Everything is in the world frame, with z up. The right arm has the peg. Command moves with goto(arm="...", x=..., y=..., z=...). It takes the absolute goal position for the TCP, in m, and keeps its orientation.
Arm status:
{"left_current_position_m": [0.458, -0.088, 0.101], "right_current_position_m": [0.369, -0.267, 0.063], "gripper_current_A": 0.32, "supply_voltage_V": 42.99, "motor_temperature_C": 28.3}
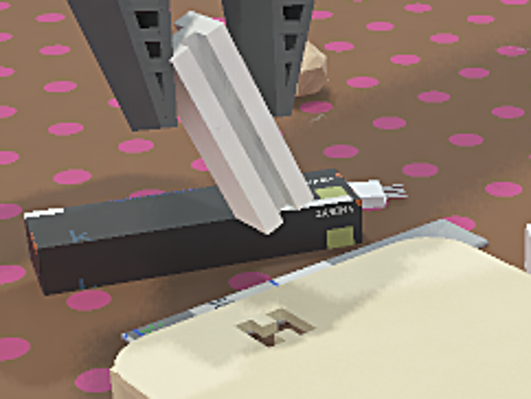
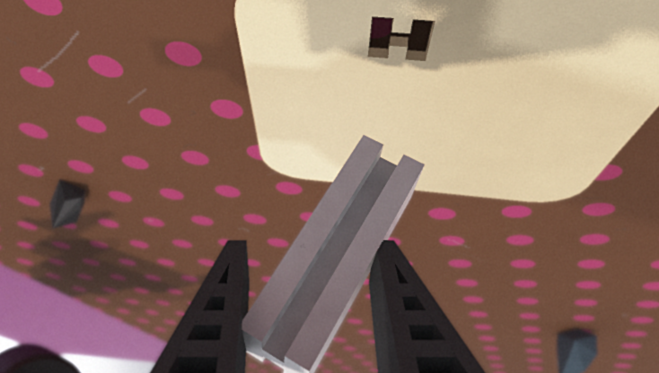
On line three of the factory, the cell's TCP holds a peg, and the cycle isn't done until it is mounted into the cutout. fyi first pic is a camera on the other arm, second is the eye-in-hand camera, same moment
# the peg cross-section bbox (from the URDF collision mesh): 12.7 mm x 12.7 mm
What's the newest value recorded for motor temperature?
28.3 C

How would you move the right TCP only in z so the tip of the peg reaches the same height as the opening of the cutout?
goto(arm="right", x=0.369, y=-0.267, z=0.033)
